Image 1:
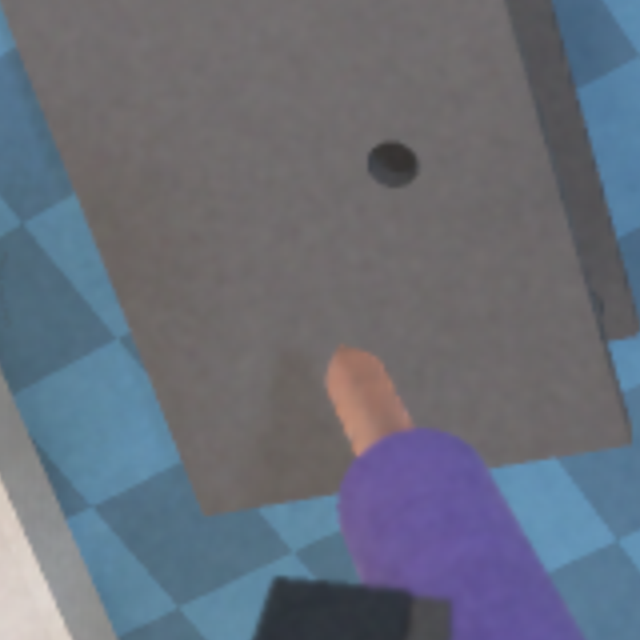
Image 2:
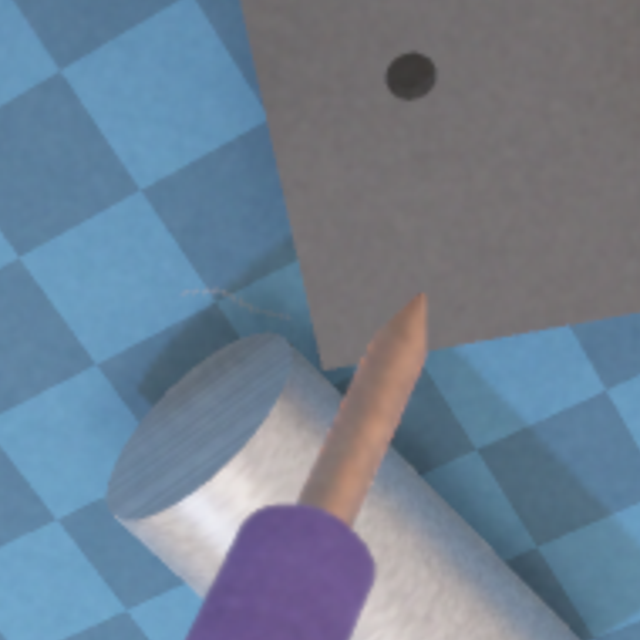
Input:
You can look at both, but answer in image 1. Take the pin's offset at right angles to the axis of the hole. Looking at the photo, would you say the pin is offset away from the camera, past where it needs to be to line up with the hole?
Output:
No
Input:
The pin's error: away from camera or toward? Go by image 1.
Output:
Toward the camera.
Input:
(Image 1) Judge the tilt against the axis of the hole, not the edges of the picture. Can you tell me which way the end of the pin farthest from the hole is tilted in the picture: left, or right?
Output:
Right
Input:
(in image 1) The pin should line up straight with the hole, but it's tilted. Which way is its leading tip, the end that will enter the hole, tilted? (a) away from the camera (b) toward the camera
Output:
a
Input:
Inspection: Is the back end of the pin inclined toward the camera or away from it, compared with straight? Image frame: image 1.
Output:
The back end is inclined 17° toward the camera.
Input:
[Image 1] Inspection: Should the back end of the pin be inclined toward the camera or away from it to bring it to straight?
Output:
The back end should be inclined 17° away from the camera.
